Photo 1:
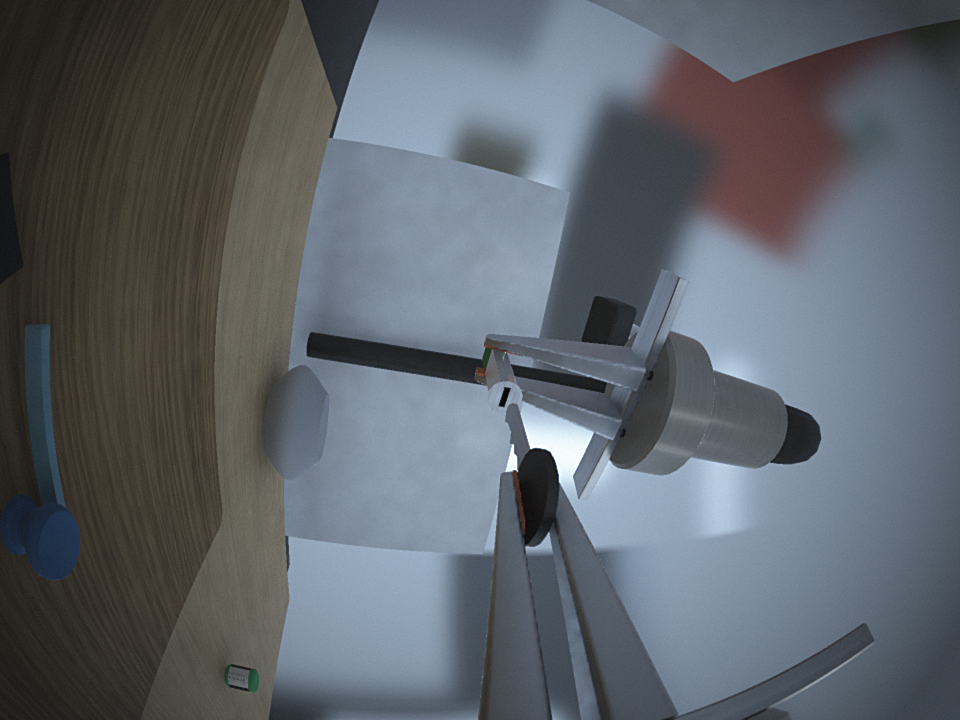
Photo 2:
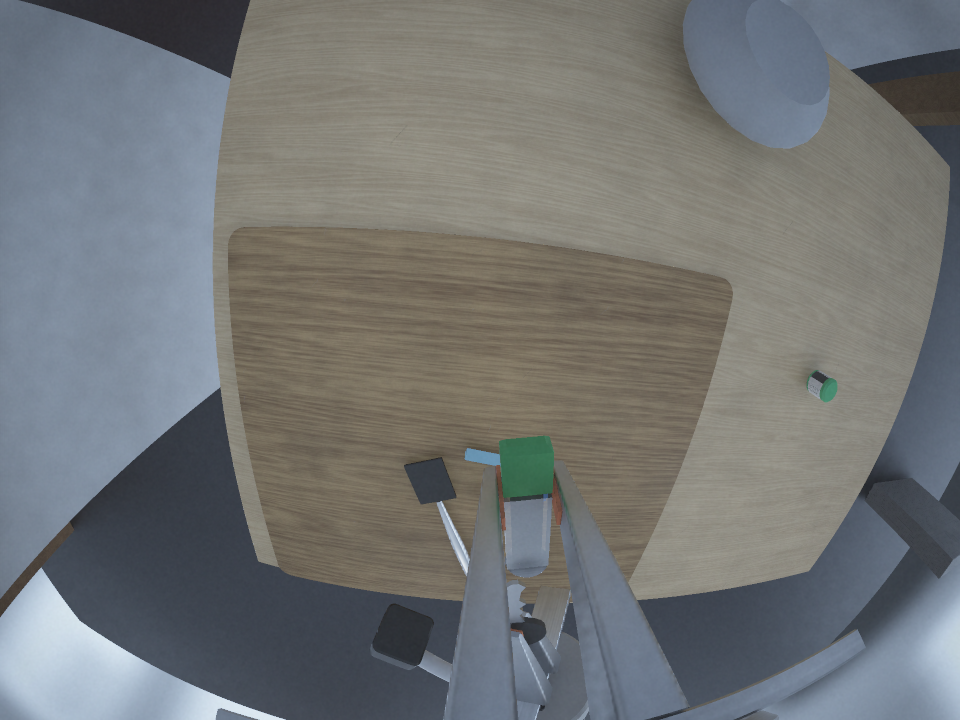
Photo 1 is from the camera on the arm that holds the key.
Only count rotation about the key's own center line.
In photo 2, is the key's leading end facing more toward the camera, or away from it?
toward
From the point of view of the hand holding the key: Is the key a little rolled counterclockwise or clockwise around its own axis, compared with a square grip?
clockwise
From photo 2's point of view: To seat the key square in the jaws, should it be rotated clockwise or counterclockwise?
clockwise
